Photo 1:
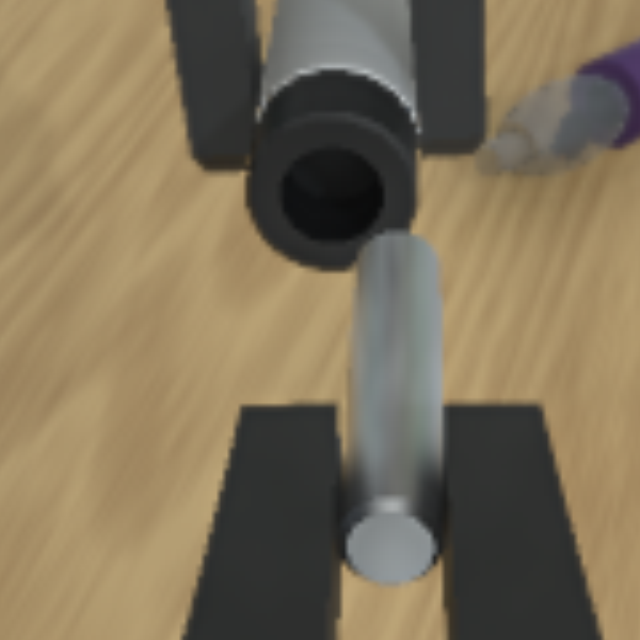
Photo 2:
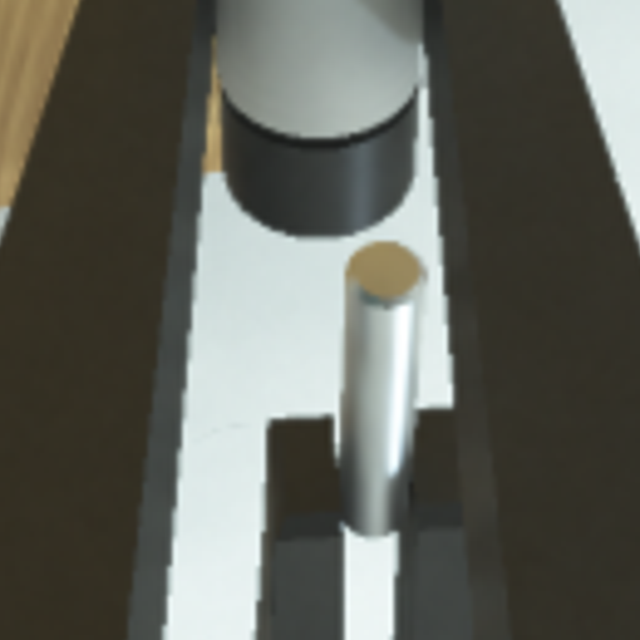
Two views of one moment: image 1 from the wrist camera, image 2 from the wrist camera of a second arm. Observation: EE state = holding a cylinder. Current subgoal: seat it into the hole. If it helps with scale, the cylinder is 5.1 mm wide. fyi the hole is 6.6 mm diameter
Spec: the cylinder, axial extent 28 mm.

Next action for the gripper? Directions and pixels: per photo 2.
Move the cylinder 4.1 mm to the left and 0.5 mm toward the viewer. Then push it straight in.
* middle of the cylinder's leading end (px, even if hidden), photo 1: [397, 266]
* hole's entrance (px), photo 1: [332, 195]
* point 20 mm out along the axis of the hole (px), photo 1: [321, 344]
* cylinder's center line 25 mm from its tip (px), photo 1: [391, 506]
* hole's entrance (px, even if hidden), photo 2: [319, 166]
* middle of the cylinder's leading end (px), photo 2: [387, 269]
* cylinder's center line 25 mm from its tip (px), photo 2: [373, 483]
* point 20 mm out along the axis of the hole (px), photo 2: [319, 371]
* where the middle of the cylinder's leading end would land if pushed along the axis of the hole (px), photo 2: [391, 161]
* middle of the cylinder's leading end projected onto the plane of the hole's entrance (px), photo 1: [398, 197]

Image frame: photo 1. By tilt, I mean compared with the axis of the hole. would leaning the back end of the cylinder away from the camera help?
no

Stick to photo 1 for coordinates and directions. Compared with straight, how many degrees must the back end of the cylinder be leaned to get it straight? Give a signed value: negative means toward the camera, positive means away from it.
-2°
